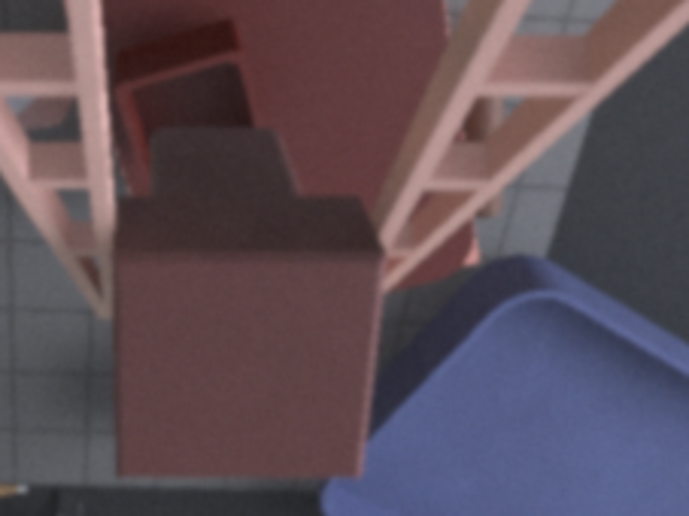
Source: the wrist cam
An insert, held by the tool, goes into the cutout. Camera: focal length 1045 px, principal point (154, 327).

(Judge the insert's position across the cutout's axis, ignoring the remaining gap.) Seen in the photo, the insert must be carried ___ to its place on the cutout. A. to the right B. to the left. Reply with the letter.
B
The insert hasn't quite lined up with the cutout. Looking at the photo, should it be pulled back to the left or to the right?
It should be pulled back to the left.
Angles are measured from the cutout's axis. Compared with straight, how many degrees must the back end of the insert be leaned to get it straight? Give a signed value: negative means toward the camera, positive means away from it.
+8°
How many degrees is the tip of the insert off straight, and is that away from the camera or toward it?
8°, away from the camera
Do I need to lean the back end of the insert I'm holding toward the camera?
No.
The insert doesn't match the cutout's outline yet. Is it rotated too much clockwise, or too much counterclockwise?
It's rotated too much clockwise.
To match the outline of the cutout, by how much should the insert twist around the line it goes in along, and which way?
Anticlockwise, 17°.
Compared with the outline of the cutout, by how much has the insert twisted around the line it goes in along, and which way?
Clockwise, 17°.
